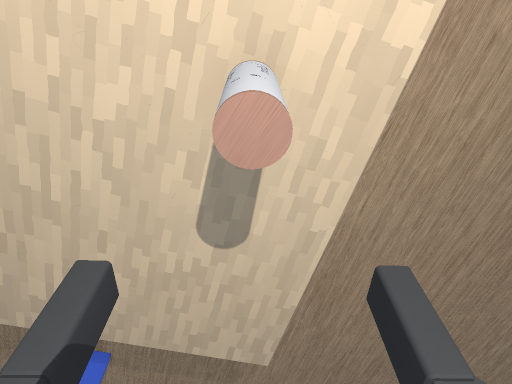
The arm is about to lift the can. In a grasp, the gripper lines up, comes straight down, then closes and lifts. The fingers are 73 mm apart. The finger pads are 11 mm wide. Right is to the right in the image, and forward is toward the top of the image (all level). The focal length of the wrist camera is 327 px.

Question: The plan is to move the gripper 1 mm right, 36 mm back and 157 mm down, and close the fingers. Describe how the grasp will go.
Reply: A finger catches its edge, and pushes it aside.
